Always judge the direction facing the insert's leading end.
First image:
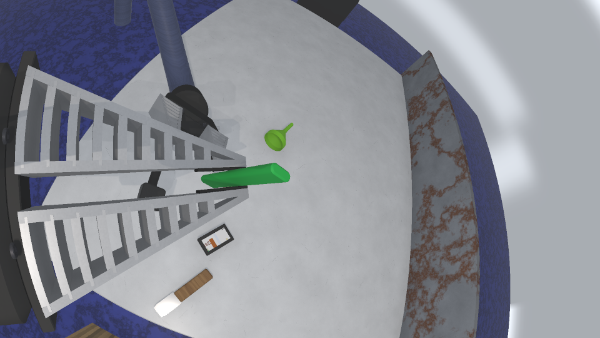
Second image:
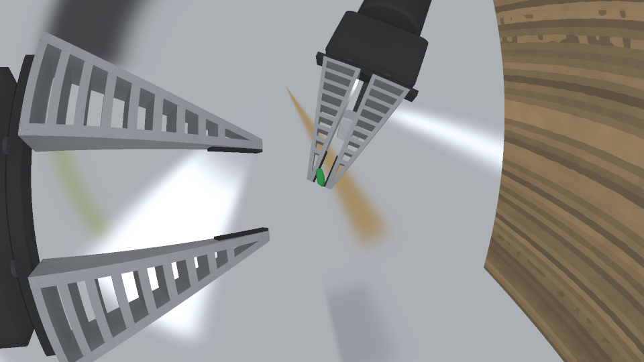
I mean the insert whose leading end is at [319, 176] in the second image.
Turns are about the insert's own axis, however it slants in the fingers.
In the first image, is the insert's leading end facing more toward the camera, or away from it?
Away
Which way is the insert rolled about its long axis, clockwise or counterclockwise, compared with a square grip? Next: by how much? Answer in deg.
30° counterclockwise
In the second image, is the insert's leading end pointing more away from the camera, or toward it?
Toward
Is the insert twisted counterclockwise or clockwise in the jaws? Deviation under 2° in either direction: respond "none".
Counterclockwise
